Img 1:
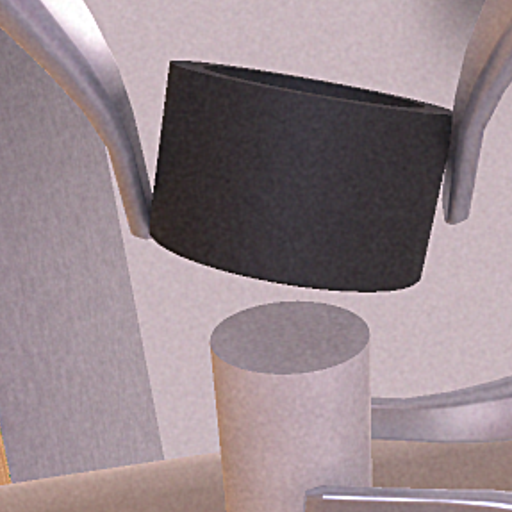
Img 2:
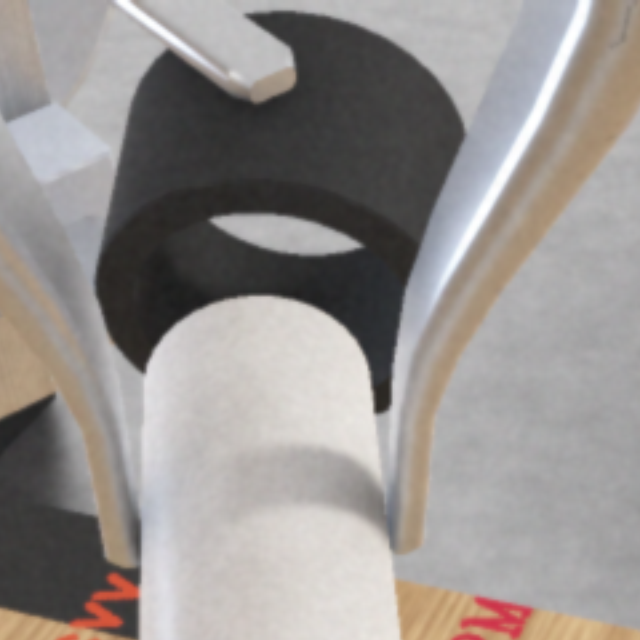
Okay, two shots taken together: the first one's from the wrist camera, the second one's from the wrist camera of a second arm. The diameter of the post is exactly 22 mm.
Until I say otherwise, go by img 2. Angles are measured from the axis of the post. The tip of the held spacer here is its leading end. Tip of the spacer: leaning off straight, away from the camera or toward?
Away
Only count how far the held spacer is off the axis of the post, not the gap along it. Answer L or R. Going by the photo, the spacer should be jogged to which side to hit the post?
L
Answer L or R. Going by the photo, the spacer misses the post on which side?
R
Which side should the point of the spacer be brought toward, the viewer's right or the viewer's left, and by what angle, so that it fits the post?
The viewer's right, 10°
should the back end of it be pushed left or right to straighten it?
left
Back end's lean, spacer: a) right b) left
a
